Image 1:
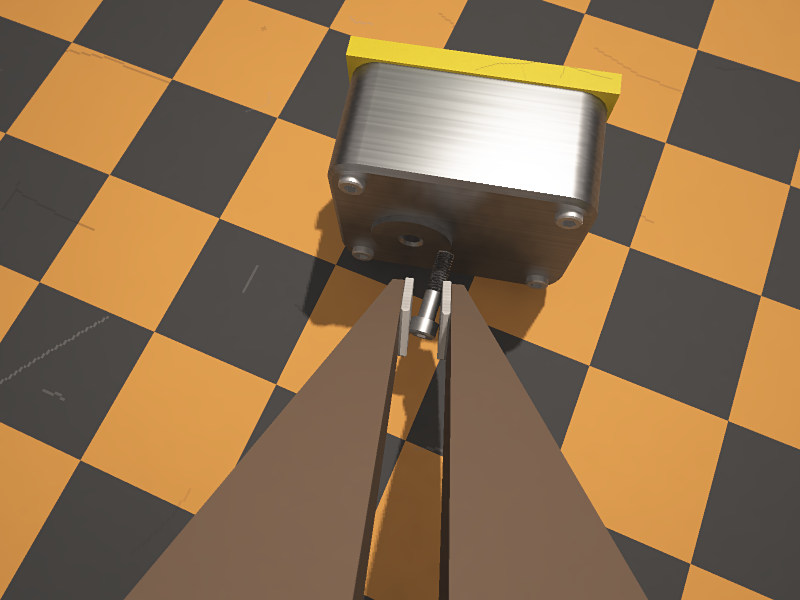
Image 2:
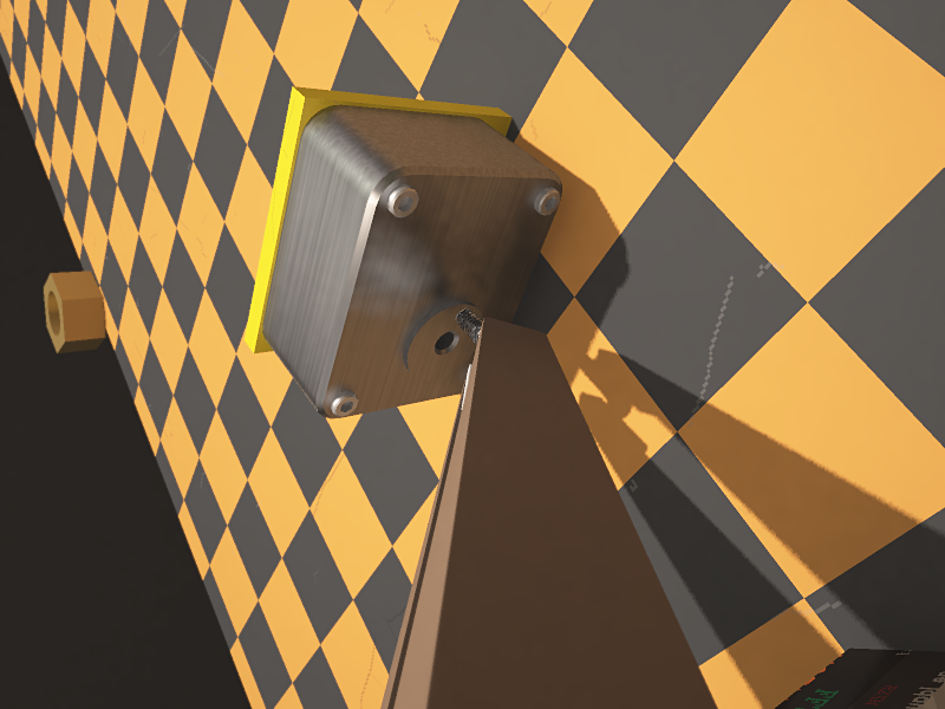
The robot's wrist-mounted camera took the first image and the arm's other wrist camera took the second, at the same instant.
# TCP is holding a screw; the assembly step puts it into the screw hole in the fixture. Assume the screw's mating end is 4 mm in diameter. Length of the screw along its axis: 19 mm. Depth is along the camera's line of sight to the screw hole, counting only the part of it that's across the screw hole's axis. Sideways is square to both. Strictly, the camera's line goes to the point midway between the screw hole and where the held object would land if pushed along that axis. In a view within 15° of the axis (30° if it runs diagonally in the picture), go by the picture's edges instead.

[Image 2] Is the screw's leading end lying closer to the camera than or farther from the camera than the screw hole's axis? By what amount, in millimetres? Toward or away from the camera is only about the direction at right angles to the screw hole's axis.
closer, 6 mm

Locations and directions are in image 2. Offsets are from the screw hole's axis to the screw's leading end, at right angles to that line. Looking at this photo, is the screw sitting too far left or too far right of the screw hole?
It's sitting too far right.

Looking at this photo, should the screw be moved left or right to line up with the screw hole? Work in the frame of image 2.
It should be moved left.

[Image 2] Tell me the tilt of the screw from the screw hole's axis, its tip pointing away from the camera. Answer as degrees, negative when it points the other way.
-9
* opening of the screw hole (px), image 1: (410, 240)
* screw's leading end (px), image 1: (446, 253)
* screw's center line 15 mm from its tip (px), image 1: (426, 316)
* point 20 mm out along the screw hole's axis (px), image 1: (394, 323)
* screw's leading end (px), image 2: (462, 314)
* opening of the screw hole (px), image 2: (446, 343)
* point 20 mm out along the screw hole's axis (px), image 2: (506, 405)
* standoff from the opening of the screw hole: 2 mm
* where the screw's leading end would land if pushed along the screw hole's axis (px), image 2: (456, 308)
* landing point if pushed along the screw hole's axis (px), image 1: (447, 245)

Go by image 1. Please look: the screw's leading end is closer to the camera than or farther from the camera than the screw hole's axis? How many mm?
closer, 1 mm

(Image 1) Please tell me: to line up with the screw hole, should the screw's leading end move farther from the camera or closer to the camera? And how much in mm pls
farther, 1 mm
